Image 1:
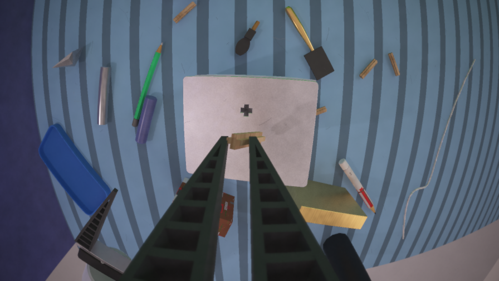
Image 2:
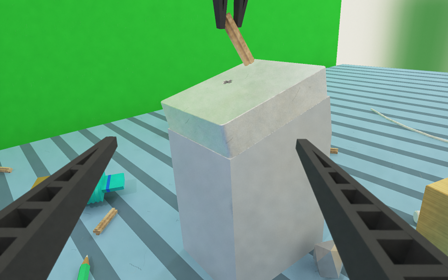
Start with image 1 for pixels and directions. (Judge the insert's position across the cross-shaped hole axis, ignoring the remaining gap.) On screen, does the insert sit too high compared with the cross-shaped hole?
No

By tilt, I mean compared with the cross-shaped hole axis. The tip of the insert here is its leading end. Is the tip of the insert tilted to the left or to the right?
The tip is tilted to the right.

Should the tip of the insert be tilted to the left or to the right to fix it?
The tip should be tilted to the left.

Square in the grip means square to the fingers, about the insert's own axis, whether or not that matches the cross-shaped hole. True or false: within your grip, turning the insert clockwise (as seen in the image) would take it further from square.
True

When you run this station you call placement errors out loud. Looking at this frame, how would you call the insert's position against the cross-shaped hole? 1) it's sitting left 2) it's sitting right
2

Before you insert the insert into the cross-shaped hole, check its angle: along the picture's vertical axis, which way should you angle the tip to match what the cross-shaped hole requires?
Up
